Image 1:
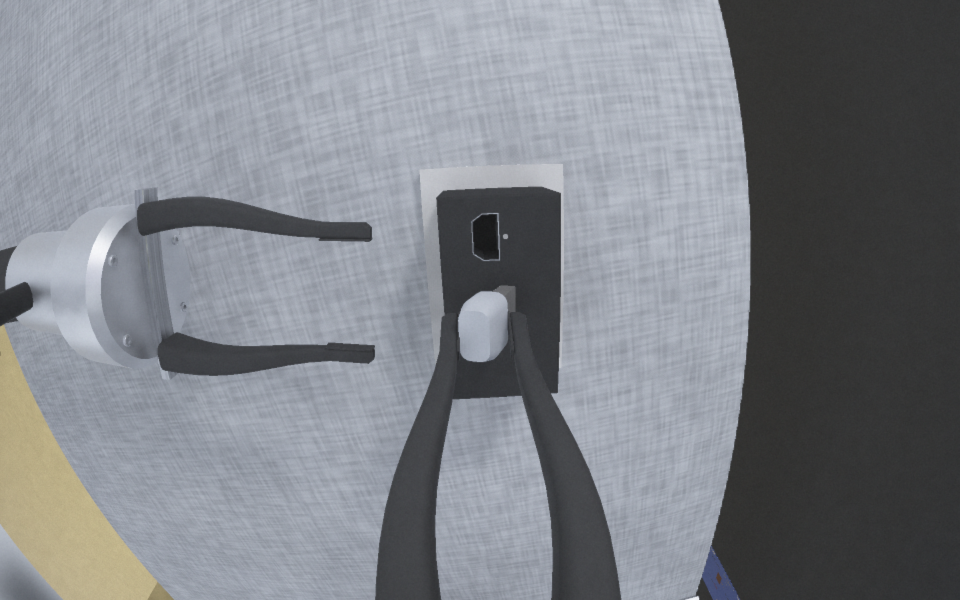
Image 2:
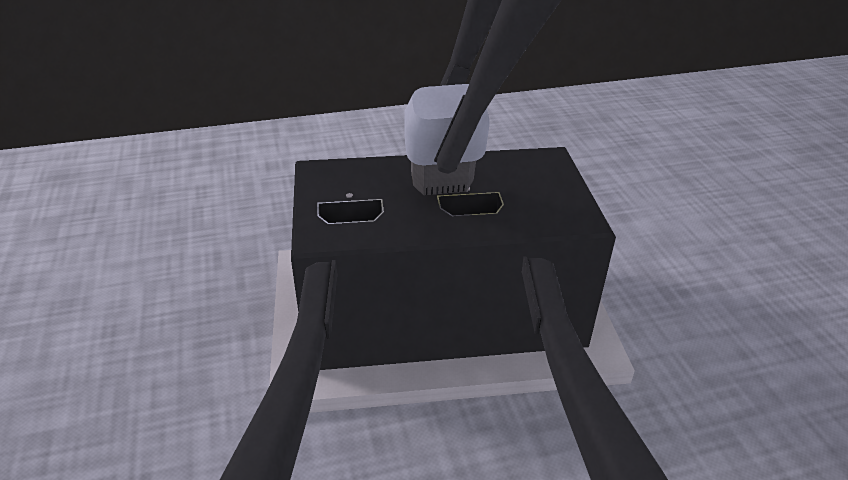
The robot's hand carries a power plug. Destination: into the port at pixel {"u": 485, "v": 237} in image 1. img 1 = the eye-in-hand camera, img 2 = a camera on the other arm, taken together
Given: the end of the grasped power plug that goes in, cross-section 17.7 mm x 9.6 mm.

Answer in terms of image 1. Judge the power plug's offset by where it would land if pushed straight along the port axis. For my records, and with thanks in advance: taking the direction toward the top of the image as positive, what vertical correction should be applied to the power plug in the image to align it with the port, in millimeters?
+27.0 mm
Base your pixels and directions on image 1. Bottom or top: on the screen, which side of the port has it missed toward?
bottom
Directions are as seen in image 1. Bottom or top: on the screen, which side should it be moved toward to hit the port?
top
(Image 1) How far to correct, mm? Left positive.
7.1 mm
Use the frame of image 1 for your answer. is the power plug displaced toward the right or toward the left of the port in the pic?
toward the right
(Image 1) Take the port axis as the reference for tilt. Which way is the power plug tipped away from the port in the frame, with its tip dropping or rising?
dropping
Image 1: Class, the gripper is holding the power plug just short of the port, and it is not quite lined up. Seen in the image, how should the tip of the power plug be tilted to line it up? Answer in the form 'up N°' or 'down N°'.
up 2°
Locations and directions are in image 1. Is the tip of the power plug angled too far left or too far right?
Too far right
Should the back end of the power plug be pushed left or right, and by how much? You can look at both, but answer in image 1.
Right, 21°
